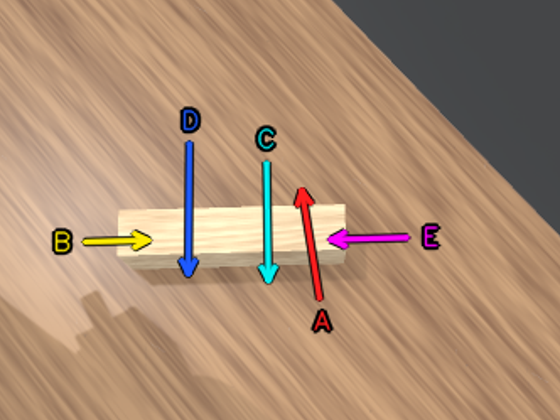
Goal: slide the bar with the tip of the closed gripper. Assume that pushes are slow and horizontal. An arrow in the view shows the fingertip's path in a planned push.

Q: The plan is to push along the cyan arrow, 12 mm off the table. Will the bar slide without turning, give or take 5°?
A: No.
